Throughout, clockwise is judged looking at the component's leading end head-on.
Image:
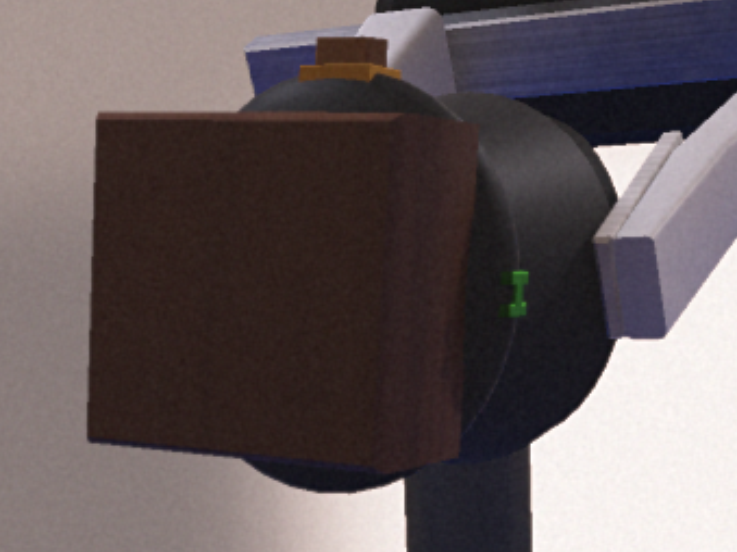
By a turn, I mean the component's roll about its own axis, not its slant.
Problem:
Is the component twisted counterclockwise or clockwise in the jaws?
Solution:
Clockwise
